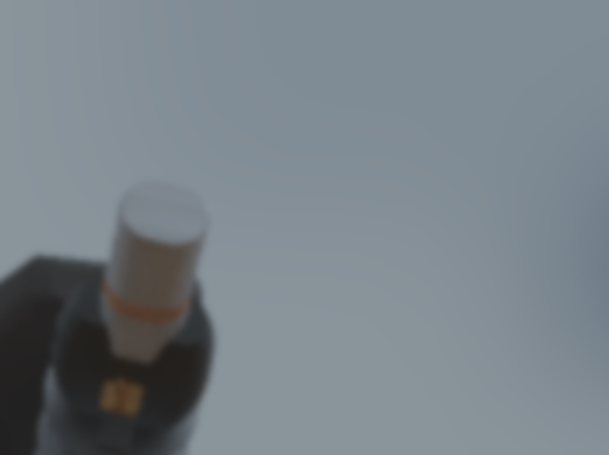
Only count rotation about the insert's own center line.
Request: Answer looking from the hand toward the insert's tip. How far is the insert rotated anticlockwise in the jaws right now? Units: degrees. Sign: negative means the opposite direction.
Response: 15

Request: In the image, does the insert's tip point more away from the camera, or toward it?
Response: toward
